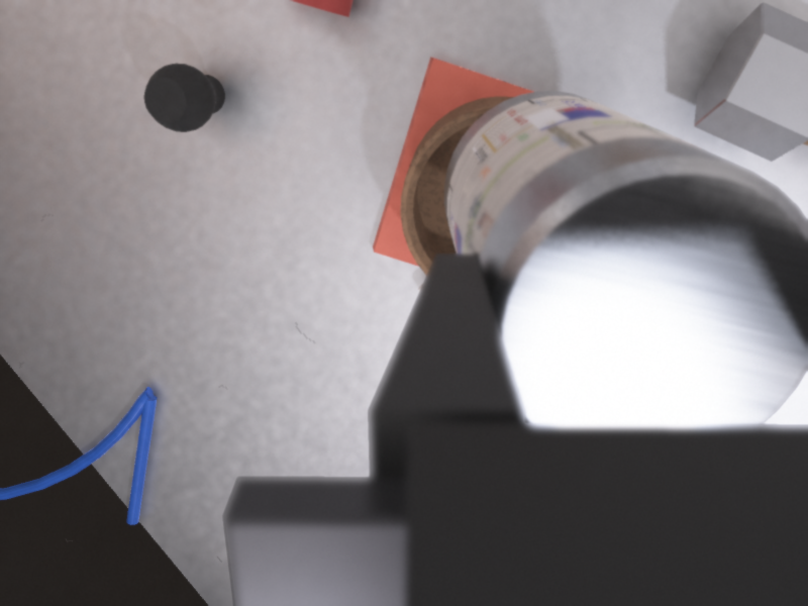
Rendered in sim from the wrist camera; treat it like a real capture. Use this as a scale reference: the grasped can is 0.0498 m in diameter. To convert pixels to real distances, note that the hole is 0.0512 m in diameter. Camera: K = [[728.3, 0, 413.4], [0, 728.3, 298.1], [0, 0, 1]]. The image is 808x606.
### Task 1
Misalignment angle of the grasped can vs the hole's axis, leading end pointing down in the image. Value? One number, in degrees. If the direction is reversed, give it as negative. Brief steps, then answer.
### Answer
Leading end at (540, 190)
50 mm back along its center line: (591, 250)
If it were straight, that would be at (568, 243)
The difference has a component of 6.8 px down in the image
At about 5.04 px/mm, that's 6.8 / 5.04 = 1.3 mm
Its tail end leans asin(1.3 / 50) = 1° that way, so its leading end points up in the image
=> -1

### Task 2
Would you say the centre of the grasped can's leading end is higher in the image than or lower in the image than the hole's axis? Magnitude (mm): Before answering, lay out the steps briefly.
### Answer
Leading end at (540, 190), hole at (503, 211)
Gap along the axis ≈ 16.0 mm
Pushed straight in, it lands at (534, 178)
Its miss has a component of 32.9 px up in the image
Scale that way ≈ 3.55 px/mm
Offset = 32.9 / 3.55 = 9.3 mm
=> 9.3 mm higher

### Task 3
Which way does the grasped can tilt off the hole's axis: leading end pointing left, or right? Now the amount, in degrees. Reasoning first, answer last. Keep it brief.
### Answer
Leading end at (540, 190)
50 mm back along its center line: (591, 250)
If it were straight, that would be at (568, 243)
The difference has a component of 23.5 px right
At about 5.27 px/mm, that's 23.5 / 5.27 = 4.5 mm
Its tail end leans asin(4.5 / 50) = 5° that way, so its leading end points left
=> 5° left

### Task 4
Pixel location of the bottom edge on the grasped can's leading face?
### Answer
(535, 274)

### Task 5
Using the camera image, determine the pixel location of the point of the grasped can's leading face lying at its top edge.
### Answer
(546, 98)

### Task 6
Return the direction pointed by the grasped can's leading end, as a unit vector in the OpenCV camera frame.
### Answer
[-0.03, -0.37, 0.93]

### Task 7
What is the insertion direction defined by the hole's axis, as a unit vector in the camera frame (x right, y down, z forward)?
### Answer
[0.06, -0.34, 0.94]

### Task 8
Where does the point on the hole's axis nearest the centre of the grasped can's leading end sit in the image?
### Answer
(507, 225)
